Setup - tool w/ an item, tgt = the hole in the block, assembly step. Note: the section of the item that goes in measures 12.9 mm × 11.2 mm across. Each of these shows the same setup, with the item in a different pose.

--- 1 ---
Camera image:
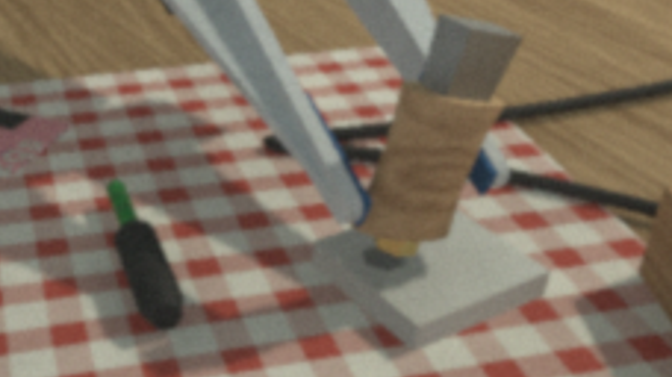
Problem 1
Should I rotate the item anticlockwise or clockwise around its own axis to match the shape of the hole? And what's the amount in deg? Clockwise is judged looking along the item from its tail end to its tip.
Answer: 0 degrees
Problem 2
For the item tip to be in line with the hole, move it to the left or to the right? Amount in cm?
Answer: Left, 0.20 cm
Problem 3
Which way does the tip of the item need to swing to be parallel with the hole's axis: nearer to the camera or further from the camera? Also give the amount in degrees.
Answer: Further, 13 degrees
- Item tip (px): (393, 246)
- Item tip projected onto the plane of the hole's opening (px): (390, 268)
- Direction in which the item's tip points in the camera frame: [-0.26, 0.87, 0.42]
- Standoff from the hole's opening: 0.70 cm

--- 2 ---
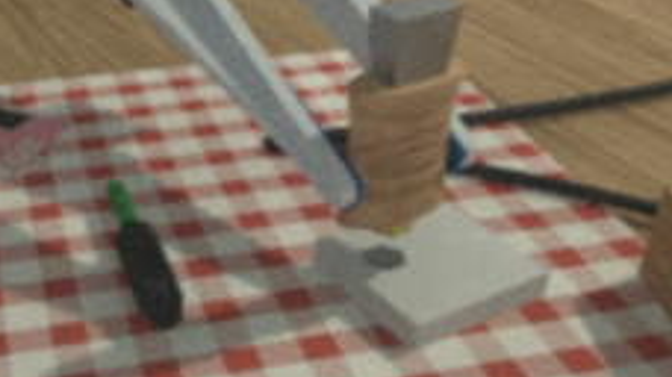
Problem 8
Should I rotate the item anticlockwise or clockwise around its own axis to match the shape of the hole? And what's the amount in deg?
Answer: 0 degrees
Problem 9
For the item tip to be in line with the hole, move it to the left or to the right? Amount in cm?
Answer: 0.00 cm
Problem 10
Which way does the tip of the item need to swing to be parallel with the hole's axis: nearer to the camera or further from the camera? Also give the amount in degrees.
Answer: 0 degrees
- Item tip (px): (388, 225)
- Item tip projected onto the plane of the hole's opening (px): (384, 257)
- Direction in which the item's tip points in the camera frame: [0.01, 0.81, 0.58]
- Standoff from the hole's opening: 1.07 cm

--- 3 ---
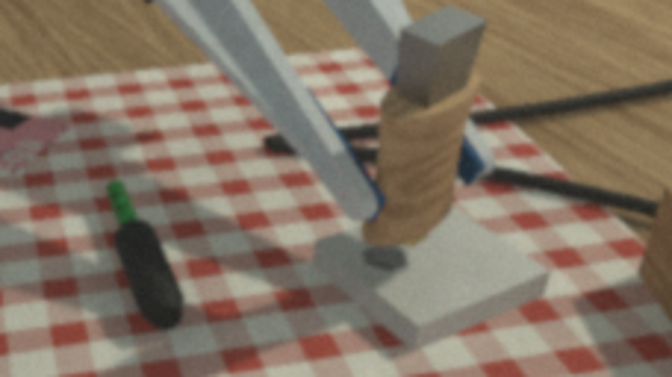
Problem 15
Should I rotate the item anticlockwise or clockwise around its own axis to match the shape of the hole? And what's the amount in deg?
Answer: Clockwise, 13 degrees
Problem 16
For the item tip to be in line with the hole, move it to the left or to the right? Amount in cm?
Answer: Left, 0.46 cm
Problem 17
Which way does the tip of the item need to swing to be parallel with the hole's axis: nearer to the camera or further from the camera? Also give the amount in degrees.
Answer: Nearer, 4 degrees
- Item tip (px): (404, 233)
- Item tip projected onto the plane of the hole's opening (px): (401, 256)
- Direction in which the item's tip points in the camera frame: [-0.01, 0.77, 0.64]
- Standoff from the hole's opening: 0.77 cm

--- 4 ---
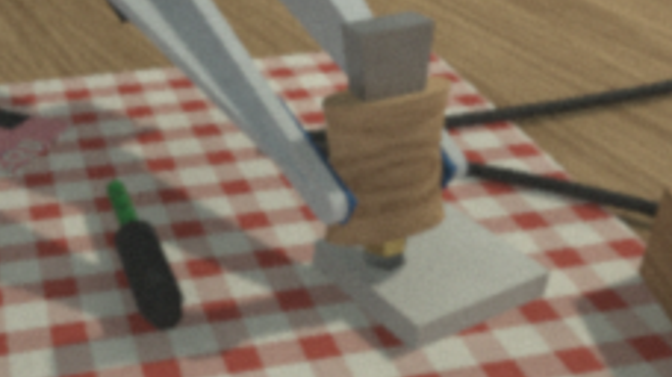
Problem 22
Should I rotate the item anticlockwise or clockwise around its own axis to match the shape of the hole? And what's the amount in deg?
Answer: Anticlockwise, 12 degrees
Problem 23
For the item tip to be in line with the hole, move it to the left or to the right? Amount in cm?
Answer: Right, 0.02 cm
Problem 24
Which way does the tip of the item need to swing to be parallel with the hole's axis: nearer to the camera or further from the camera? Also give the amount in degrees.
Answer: Further, 5 degrees
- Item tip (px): (385, 246)
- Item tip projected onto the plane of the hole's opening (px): (382, 263)
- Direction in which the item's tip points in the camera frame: [0.08, 0.87, 0.49]
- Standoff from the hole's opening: 0.59 cm

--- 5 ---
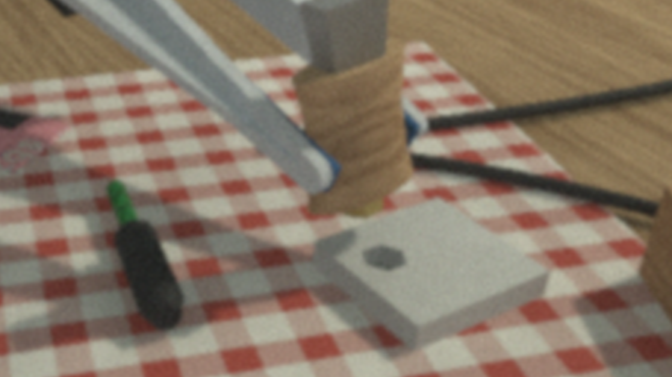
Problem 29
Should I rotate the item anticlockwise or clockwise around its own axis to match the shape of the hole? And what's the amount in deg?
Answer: Clockwise, 1 degree
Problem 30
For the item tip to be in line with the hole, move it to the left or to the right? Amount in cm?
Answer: Right, 0.77 cm
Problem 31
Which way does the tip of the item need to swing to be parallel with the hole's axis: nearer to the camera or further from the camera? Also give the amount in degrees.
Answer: Further, 1 degree
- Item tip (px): (362, 208)
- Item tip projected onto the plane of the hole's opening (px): (359, 234)
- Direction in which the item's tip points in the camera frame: [0.16, 0.83, 0.53]
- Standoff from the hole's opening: 0.90 cm

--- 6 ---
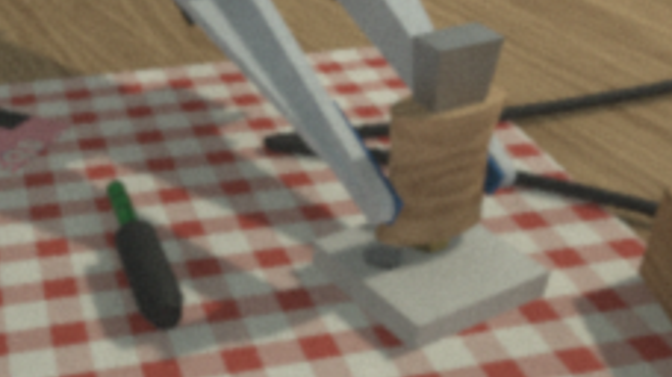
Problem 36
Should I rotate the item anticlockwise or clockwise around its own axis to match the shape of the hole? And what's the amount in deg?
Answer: Anticlockwise, 5 degrees
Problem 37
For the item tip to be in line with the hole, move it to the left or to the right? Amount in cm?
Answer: Left, 1.09 cm
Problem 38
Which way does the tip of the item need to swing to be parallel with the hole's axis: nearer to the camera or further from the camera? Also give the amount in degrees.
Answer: 0 degrees
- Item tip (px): (426, 241)
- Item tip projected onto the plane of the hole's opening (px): (426, 242)
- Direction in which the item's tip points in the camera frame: [0.01, 0.81, 0.58]
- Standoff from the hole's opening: 0.01 cm

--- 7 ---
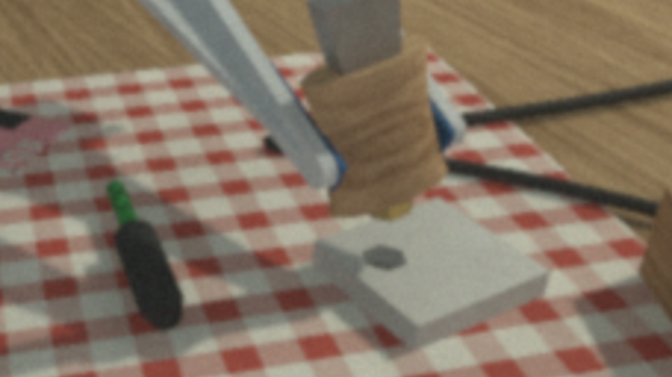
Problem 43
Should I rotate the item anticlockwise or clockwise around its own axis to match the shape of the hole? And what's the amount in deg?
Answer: Anticlockwise, 11 degrees
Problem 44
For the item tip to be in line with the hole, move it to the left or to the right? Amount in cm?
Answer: Left, 0.03 cm
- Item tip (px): (391, 210)
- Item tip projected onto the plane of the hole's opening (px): (386, 252)
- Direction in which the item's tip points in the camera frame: [0.26, 0.81, 0.52]
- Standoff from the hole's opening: 1.41 cm
